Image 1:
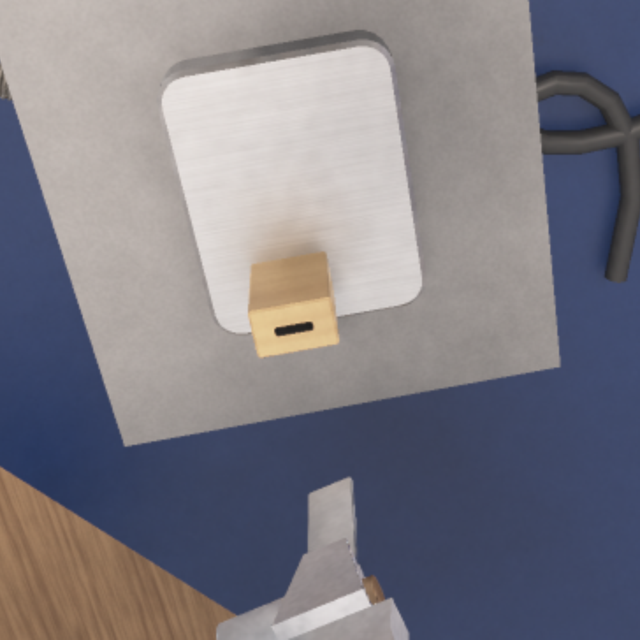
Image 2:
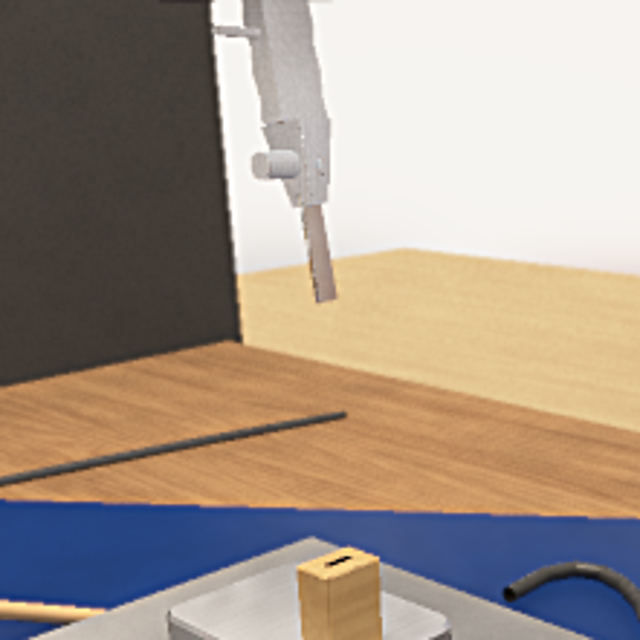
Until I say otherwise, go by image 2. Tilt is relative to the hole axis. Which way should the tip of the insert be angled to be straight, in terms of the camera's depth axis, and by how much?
Away from the camera, 7.6°

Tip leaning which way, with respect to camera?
Toward the camera.

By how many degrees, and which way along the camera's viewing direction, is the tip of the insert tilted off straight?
7.6° toward the camera

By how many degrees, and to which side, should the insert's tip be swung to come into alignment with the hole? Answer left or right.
7.1 degrees, left

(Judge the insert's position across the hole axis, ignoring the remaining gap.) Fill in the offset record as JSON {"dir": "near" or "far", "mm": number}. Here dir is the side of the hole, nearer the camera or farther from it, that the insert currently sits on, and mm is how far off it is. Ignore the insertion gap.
{"dir": "far", "mm": 6.1}

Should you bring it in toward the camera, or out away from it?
In toward the camera

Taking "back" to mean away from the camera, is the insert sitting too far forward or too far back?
too far back

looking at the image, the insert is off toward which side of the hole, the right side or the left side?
the right side

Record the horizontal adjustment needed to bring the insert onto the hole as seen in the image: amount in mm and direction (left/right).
0.6 mm left
